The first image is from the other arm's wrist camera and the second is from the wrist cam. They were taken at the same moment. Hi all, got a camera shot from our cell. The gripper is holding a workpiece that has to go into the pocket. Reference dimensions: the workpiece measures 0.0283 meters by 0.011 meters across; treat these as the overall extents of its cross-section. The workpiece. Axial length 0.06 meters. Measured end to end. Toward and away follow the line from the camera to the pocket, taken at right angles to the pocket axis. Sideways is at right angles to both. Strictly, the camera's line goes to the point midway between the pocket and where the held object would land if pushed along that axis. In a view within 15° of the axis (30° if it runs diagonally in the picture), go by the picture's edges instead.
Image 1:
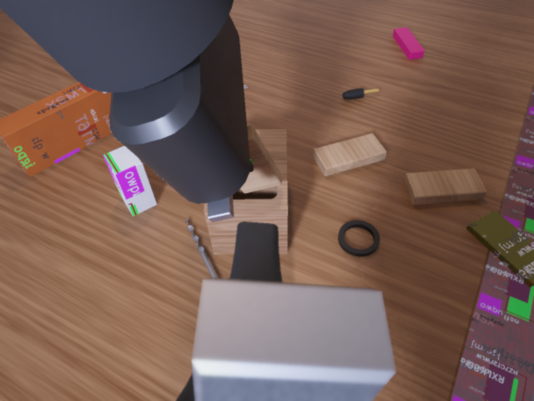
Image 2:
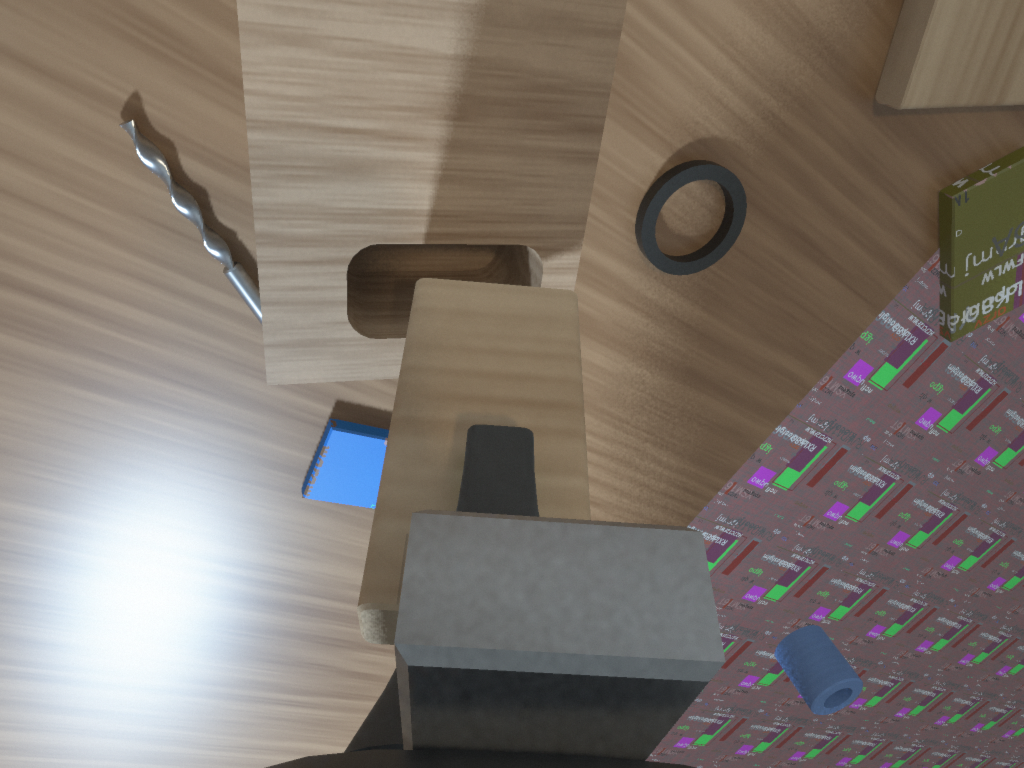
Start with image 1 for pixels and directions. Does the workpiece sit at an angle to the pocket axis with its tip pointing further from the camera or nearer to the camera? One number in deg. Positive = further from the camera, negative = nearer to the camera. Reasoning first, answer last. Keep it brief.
Tip at (262, 182)
10 mm back along its center line: (257, 176)
If it were straight, that would be at (261, 172)
The difference has a component of 2.5 px nearer to the camera
At about 1.08 px/mm, that's 2.5 / 1.08 = 2.3 mm
Its back end leans asin(2.3 / 10) = 13° that way, so its tip points further from the camera
=> 13

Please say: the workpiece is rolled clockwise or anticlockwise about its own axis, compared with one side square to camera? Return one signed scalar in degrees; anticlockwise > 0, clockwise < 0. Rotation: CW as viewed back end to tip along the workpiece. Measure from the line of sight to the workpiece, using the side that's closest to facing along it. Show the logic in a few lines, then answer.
Across its tip, its midline runs from (243, 186) to (280, 178)
Square to the camera, that would run from (246, 194) to (278, 171)
So it's rolled about 26° clockwise
=> -26

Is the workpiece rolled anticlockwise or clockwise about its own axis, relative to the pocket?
anticlockwise

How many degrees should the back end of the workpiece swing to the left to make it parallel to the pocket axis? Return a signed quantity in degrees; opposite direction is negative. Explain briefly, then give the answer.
Tip at (262, 182)
10 mm back along its center line: (257, 176)
If it were straight, that would be at (261, 172)
The difference has a component of 4.2 px to the left
At about 1.48 px/mm, that's 4.2 / 1.48 = 2.8 mm
Its back end leans asin(2.8 / 10) = 16° that way, so its tip points to the right
=> -16

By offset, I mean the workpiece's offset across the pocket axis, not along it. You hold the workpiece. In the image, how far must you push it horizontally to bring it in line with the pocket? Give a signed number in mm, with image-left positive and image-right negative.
+7.3 mm

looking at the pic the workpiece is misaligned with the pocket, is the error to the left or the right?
to the right
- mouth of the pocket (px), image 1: (251, 189)
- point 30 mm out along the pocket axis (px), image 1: (249, 158)
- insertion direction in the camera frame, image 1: [0.03, 0.64, 0.77]
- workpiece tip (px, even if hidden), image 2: (495, 305)
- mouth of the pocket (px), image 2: (447, 292)
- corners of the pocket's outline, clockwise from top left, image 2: (346, 243), (547, 244), (533, 333), (347, 340)
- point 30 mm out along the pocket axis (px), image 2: (489, 381)
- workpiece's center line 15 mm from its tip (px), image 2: (492, 366)
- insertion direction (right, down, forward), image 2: [-0.28, -0.55, 0.79]
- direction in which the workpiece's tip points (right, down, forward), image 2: [0.02, -0.74, 0.67]
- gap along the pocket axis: 6.4 mm
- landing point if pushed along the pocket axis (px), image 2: (486, 289)
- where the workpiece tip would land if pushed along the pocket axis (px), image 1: (262, 188)

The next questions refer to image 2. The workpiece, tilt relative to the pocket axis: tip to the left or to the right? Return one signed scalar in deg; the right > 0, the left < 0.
21

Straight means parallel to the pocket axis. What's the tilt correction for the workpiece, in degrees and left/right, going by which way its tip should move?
21° left
